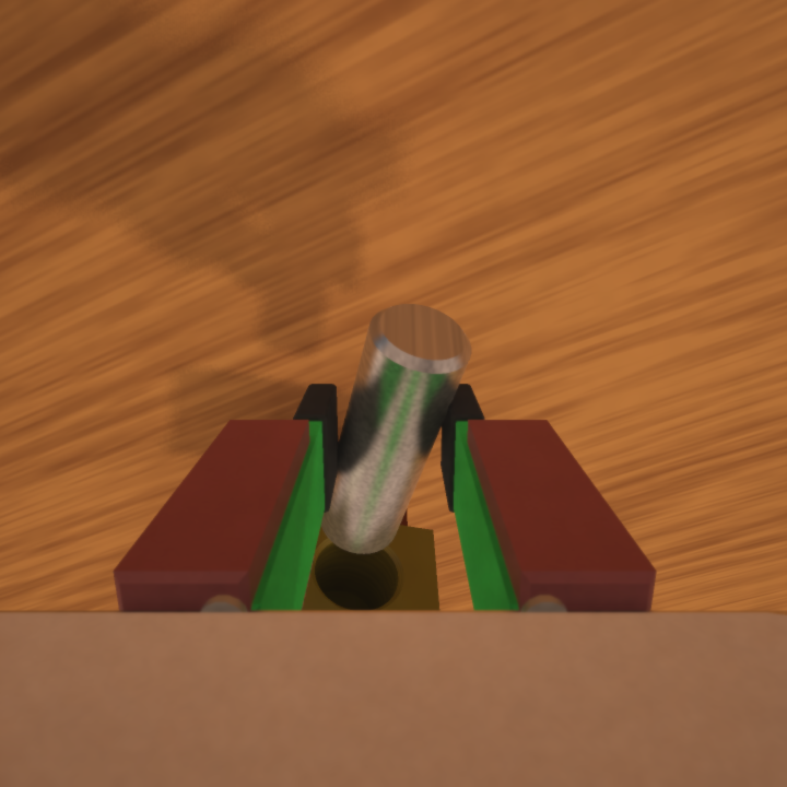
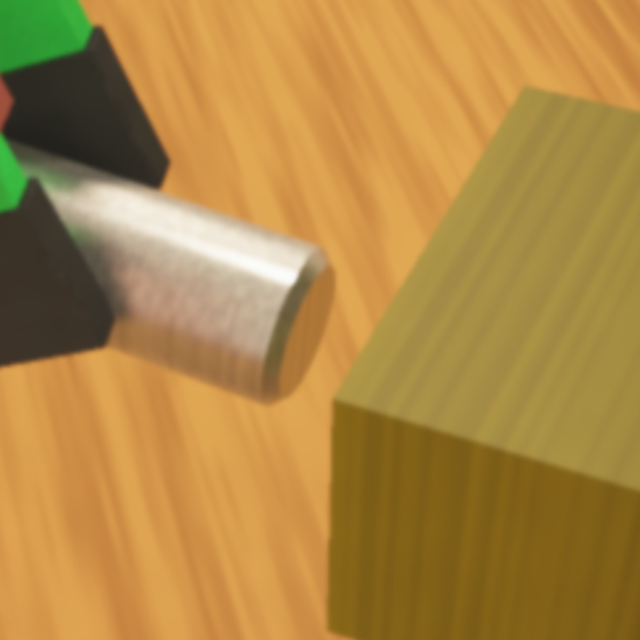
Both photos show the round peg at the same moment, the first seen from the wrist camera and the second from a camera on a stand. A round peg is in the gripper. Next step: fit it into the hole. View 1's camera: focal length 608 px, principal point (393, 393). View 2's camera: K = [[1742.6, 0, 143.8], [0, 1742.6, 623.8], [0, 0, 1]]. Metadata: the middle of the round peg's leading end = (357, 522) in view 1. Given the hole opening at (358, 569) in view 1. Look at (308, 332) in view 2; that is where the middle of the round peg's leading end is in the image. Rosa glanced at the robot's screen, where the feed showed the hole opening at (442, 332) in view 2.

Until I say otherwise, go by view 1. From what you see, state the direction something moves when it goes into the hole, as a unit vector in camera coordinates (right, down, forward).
[-0.24, 0.77, 0.59]
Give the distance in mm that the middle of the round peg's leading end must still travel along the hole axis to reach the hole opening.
18.4 mm
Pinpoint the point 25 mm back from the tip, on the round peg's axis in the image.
(375, 470)
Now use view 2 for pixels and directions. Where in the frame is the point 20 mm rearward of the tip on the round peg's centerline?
(181, 287)
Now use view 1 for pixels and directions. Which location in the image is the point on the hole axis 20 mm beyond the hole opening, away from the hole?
(371, 529)
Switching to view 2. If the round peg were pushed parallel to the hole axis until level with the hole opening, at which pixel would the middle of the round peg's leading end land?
(430, 367)
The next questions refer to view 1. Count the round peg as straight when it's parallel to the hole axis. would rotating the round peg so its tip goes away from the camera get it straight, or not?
no
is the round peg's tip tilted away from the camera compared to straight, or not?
yes
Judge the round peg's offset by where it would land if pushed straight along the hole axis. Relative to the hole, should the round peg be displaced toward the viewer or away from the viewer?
Toward the viewer
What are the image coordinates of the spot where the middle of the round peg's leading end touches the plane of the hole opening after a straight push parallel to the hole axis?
(346, 559)
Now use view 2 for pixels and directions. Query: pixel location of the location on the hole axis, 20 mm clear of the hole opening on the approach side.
(309, 295)
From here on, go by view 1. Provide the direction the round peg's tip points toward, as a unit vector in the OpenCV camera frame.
[-0.23, 0.71, 0.66]
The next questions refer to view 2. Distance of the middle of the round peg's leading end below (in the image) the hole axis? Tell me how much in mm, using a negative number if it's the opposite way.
5.0
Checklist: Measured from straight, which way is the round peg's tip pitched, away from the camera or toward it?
The tip is pitched 4° away from the camera.
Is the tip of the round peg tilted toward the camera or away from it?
away
